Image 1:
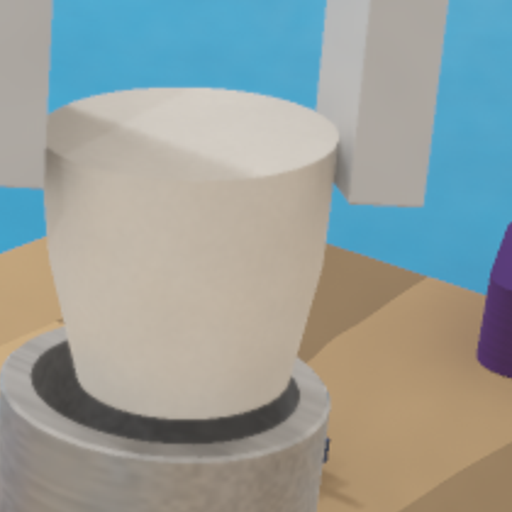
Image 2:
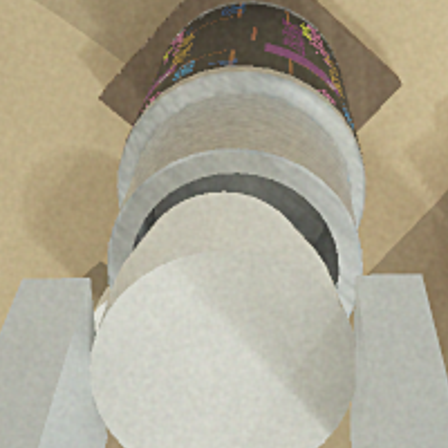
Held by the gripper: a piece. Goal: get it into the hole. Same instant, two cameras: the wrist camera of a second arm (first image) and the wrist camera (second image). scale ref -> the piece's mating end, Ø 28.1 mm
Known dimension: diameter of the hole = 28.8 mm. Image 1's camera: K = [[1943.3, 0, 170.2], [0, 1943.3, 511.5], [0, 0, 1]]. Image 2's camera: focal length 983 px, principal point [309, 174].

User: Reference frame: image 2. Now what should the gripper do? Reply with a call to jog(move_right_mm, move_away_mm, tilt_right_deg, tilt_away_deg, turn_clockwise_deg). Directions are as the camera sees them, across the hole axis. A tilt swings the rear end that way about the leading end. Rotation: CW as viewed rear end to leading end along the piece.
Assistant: jog(1.8, 0.9, -4, 0, 0)

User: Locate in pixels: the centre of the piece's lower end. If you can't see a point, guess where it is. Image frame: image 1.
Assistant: [183, 372]

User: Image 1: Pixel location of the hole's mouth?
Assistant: [165, 382]

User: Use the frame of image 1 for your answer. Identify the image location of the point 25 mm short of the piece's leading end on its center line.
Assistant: [188, 143]

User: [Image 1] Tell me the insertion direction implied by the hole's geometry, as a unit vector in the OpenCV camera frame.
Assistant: [-0.08, 0.87, 0.48]

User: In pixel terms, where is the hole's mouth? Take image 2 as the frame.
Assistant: [235, 270]

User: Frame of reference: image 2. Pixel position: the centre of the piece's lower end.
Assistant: [222, 269]

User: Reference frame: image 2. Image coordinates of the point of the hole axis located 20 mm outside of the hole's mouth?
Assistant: [229, 343]

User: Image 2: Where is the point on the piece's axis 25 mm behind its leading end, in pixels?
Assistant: [225, 365]

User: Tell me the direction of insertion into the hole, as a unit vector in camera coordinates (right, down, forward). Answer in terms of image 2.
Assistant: [-0.03, -0.34, 0.94]

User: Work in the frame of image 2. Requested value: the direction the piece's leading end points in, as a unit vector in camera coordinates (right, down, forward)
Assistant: [-0.10, -0.35, 0.93]

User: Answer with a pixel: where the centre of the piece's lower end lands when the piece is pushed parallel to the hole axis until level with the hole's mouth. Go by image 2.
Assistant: [223, 263]

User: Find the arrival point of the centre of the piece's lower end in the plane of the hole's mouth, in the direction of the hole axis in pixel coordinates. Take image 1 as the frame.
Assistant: [181, 387]

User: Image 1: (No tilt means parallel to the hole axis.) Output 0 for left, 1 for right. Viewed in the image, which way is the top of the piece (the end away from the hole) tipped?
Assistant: 0

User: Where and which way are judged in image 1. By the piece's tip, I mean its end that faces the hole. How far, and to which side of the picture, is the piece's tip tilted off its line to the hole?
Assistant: 4° to the right

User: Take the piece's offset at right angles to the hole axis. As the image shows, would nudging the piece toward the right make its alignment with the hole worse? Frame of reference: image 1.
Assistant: Yes

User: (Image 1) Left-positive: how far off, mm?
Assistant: -2 mm
